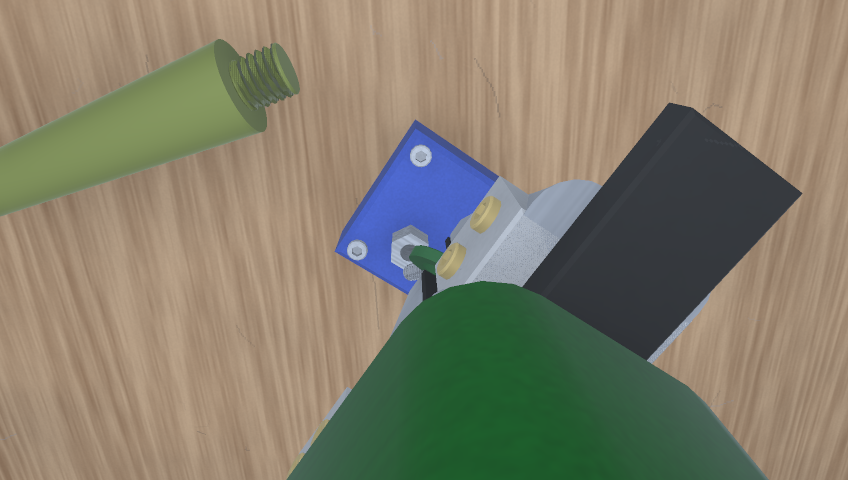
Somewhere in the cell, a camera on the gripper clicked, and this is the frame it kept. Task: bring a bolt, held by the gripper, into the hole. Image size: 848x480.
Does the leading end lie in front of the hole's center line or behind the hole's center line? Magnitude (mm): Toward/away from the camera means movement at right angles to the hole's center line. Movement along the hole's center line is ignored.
behind, 3.5 mm

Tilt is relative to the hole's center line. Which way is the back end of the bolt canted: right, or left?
It's canted right.

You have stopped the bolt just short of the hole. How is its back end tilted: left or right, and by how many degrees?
Right, 17°

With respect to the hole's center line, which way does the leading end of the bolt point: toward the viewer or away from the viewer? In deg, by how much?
away, 27°

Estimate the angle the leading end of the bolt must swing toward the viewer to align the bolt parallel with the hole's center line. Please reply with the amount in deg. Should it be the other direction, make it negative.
27

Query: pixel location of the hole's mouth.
(409, 253)

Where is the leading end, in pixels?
(410, 272)

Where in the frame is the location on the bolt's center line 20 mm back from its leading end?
(433, 268)

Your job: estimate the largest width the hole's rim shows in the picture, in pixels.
18 px

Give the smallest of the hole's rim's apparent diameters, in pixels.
17 px

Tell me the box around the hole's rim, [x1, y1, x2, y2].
[400, 244, 418, 261]

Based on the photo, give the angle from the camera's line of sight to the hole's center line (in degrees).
22°

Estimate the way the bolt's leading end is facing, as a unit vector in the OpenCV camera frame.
[-0.32, 0.11, 0.94]

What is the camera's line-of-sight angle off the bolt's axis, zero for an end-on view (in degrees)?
17°

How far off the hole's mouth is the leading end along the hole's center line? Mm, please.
6.4 mm

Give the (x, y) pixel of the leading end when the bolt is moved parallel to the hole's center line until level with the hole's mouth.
(410, 263)
